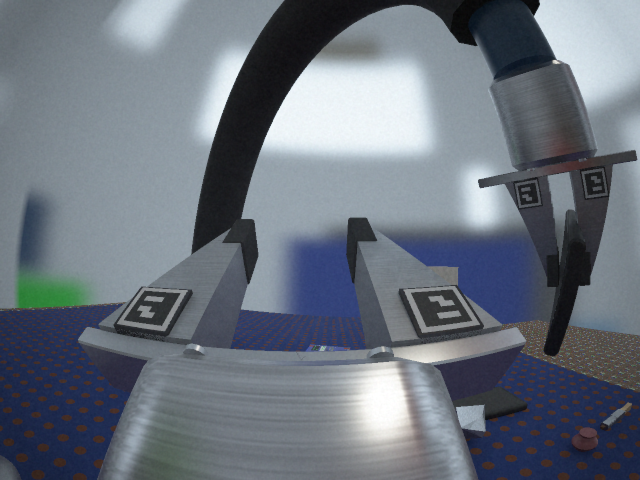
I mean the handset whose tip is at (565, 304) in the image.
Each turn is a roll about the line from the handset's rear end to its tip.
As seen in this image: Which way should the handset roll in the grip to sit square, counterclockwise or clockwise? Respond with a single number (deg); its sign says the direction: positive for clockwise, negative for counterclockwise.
-12

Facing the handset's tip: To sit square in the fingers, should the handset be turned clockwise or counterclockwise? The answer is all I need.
counterclockwise
